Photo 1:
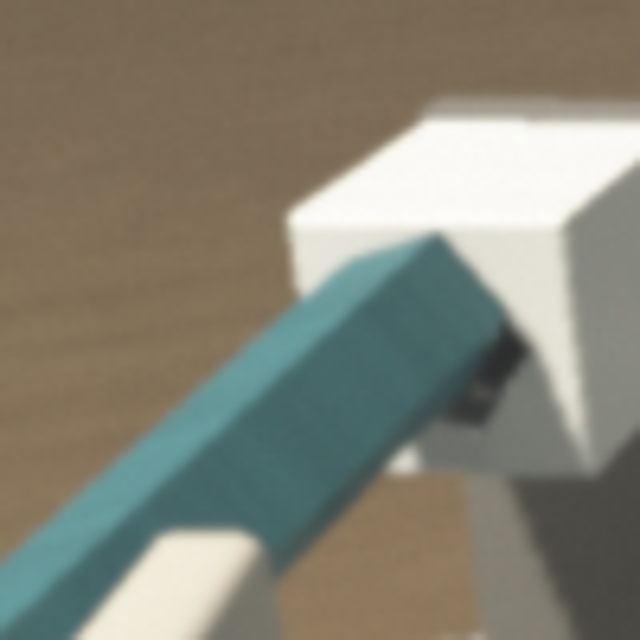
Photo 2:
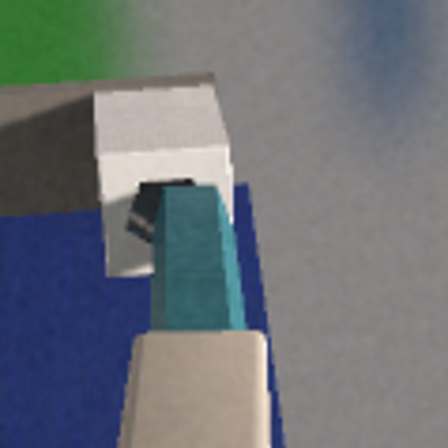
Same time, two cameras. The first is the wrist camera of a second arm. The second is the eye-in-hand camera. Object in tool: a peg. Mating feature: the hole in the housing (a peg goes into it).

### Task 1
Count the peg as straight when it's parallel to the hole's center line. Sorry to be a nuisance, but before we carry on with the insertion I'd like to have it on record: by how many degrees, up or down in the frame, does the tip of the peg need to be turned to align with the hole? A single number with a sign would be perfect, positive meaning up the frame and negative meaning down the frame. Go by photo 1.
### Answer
-3°
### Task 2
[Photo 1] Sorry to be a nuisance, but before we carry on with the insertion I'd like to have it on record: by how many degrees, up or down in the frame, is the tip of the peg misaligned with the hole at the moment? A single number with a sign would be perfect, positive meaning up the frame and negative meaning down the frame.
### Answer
+3°
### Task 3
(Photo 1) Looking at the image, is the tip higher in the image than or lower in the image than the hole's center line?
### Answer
higher
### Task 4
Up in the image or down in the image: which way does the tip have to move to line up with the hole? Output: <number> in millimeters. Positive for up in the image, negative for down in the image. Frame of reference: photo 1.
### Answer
-3.8
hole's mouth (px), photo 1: (440, 349)
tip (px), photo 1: (424, 310)
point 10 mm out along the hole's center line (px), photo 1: (389, 391)
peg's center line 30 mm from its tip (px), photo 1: (259, 468)
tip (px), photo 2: (192, 217)
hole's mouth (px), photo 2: (167, 214)
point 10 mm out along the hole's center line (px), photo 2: (172, 242)
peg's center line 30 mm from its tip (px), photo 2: (197, 311)
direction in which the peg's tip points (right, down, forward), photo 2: [-0.08, -0.47, 0.88]
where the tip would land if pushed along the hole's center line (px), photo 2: (191, 212)
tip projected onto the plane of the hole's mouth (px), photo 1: (434, 302)
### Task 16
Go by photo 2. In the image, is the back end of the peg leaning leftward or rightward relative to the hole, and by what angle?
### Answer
Leftward, 3°
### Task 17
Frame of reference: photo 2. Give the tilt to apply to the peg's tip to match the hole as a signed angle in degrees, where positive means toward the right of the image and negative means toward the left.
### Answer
-3°
